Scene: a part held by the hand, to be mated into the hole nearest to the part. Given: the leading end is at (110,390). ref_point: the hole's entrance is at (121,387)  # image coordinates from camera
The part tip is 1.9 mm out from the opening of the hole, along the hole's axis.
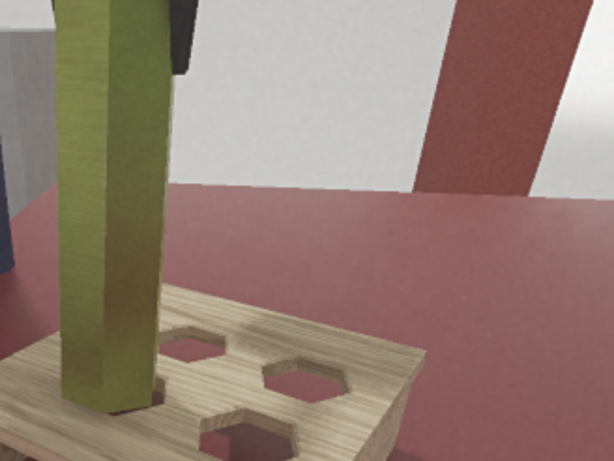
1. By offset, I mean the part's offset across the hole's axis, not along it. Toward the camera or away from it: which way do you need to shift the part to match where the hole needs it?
Away

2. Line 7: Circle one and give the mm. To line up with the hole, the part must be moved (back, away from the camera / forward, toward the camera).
Back, away from the camera, 4.8 mm

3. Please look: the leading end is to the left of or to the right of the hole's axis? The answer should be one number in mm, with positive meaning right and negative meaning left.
-4.4

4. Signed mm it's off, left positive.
4.4 mm

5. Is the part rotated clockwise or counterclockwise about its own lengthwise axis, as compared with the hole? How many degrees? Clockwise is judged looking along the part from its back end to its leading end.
0.0°

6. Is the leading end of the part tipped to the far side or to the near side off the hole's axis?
near side
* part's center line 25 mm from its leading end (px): (111,328)
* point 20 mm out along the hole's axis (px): (120,341)
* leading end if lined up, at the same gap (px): (121,383)
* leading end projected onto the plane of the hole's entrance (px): (110,394)
